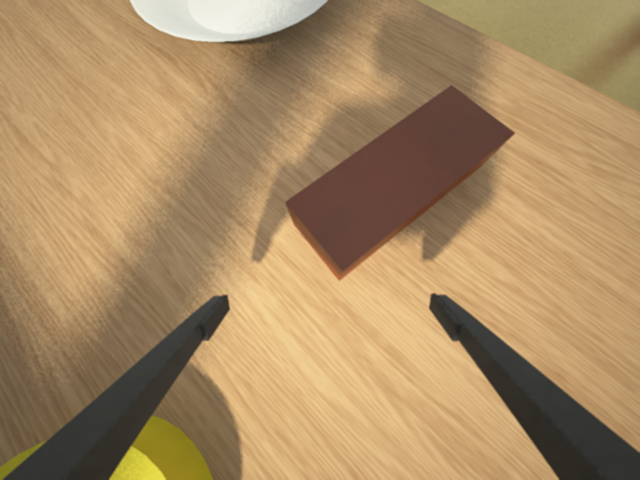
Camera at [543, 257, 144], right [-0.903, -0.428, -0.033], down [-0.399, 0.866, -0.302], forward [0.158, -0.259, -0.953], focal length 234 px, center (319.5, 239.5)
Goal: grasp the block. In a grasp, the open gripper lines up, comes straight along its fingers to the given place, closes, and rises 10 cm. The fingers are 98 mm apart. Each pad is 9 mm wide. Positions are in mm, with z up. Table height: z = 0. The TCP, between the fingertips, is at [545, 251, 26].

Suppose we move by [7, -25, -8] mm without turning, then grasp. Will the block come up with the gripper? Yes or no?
No

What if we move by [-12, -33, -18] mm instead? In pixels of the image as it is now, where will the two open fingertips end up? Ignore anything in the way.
[288, 260] and [454, 259]

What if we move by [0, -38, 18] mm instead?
[256, 223] and [471, 220]

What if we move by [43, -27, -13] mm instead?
[201, 229] and [363, 227]
